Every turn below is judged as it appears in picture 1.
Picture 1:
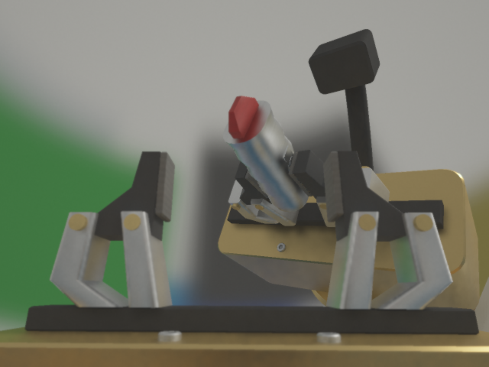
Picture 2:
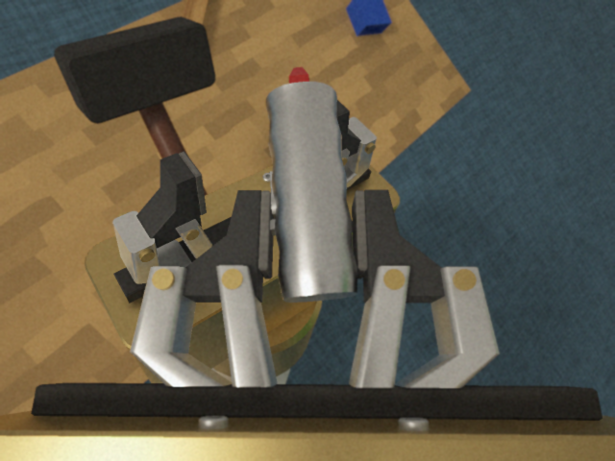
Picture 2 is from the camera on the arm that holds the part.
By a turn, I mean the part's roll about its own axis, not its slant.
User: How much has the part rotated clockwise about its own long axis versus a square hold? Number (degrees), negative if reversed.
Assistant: 2
